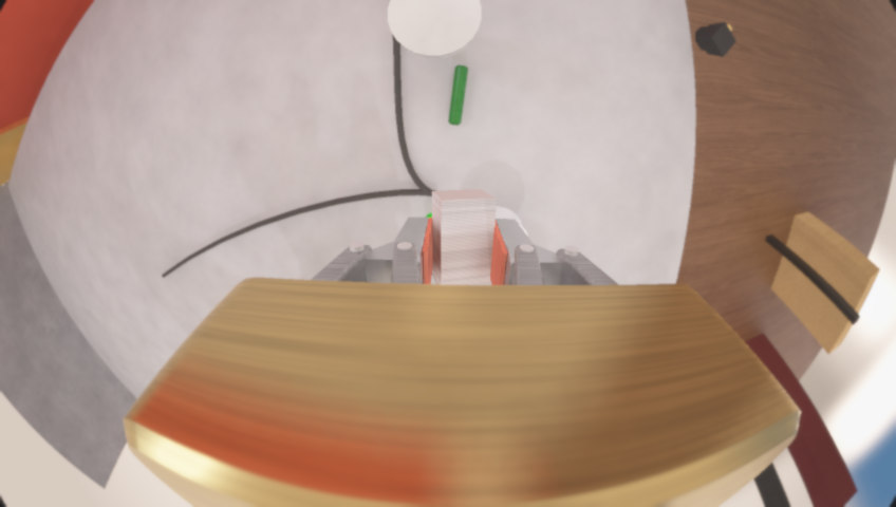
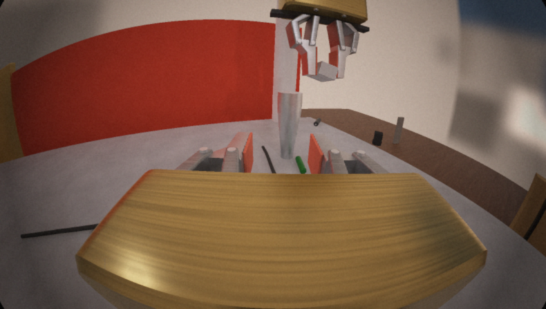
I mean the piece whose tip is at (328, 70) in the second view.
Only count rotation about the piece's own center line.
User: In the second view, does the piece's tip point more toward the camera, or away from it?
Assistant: toward
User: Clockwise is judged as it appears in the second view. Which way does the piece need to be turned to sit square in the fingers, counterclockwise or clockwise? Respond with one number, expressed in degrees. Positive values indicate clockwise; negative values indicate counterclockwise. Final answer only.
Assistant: -16
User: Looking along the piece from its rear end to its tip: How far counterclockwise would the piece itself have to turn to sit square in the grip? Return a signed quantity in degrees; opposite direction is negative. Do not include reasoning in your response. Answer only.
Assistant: -16
